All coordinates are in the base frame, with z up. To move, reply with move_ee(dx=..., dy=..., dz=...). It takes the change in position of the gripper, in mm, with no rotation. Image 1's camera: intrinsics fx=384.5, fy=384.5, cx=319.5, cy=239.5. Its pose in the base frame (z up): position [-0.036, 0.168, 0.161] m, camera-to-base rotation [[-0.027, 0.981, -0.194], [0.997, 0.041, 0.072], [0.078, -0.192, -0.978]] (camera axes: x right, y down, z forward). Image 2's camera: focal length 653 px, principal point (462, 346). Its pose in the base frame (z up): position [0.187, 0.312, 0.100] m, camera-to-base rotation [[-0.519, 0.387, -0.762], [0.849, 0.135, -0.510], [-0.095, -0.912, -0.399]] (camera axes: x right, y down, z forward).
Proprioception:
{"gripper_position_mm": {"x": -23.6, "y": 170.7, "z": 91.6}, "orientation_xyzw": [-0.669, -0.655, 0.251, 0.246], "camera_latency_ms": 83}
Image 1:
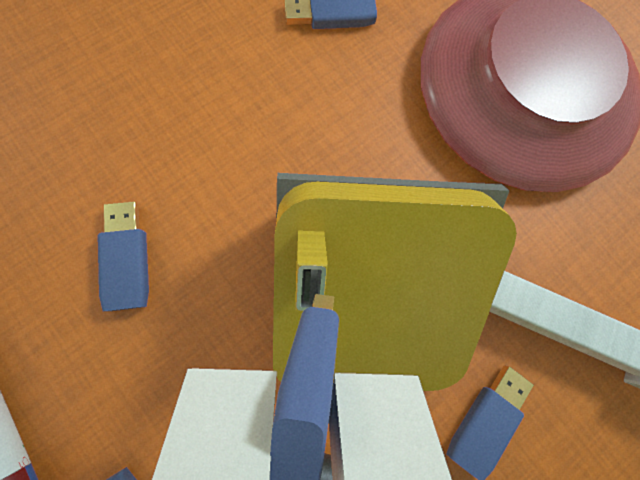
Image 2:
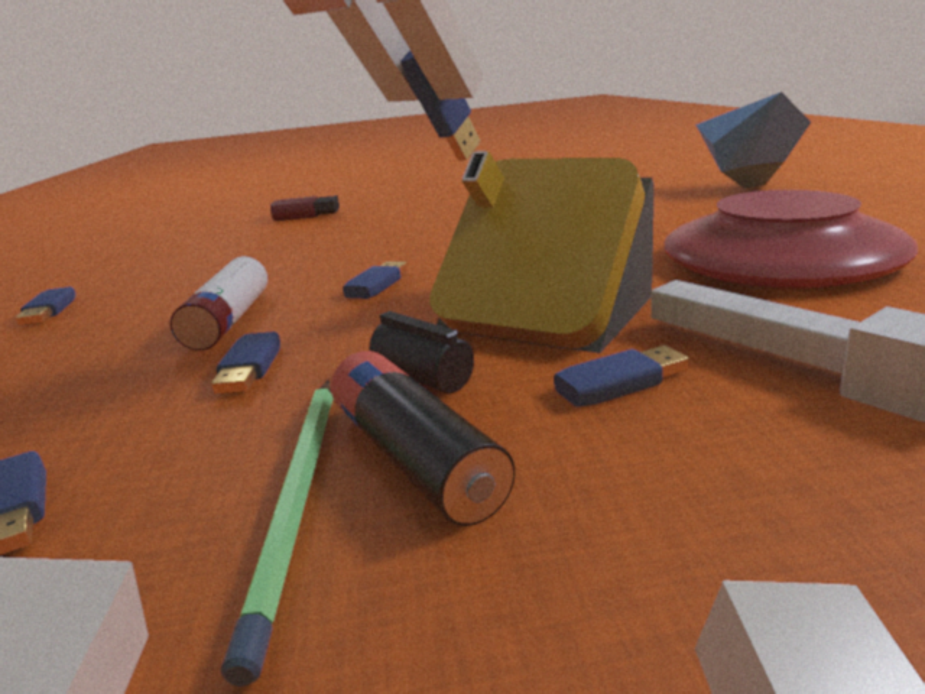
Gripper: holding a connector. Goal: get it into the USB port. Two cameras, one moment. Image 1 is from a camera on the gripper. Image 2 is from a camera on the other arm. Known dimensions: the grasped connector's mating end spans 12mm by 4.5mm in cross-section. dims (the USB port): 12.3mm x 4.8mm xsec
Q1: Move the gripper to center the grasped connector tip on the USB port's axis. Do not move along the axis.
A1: move_ee(dx=-0.9, dy=-2.6, dz=0.7)
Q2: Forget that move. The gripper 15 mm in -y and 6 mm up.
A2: move_ee(dx=0.0, dy=-15.0, dz=6.0)
